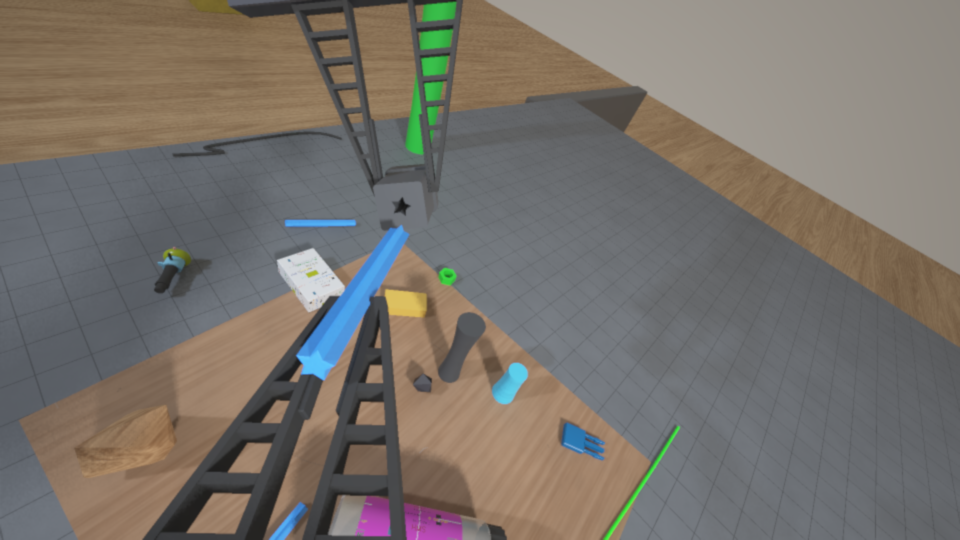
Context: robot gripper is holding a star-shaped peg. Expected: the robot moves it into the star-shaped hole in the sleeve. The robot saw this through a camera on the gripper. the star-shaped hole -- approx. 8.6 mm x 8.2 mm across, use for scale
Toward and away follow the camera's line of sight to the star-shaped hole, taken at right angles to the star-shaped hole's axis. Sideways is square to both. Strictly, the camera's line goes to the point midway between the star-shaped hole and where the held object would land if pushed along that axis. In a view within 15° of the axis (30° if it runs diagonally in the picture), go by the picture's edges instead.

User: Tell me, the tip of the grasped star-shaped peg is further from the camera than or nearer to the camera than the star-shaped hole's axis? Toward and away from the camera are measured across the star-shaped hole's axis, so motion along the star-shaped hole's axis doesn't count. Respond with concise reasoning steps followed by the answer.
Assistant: Tip at [399, 233], star-shaped hole at [401, 206]
Gap along the axis ≈ 9.7 mm
Pushed straight in, it lands at [403, 226]
Its miss has a component of 15.4 px further from the camera
Scale that way ≈ 2.18 px/mm
Offset = 15.4 / 2.18 = 7.1 mm
So: Further

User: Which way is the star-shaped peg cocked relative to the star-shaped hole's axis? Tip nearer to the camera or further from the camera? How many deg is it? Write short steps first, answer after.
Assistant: Tip at [399, 233]
50 mm back along its center line: [362, 291]
If it were straight, that would be at [367, 290]
The difference has a component of 3.1 px further from the camera
At about 2.97 px/mm, that's 3.1 / 2.97 = 1.0 mm
Its rear end leans asin(1.0 / 50) = 1° that way, so its tip points nearer to the camera
So: Nearer, 1°

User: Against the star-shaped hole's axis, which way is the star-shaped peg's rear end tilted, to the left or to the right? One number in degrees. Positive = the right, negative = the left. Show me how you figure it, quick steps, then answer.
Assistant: Tip at [399, 233]
50 mm back along its center line: [362, 291]
If it were straight, that would be at [367, 290]
The difference has a component of 4.3 px to the left
At about 3.53 px/mm, that's 4.3 / 3.53 = 1.2 mm
Its rear end leans asin(1.2 / 50) = 1° that way, so its tip points to the right
So: -1
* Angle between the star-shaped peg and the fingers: 19°
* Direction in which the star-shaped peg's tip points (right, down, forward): [0.02, -0.42, 0.91]
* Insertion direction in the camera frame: [-0.01, -0.42, 0.91]
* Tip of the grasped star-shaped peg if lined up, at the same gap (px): [396, 213]
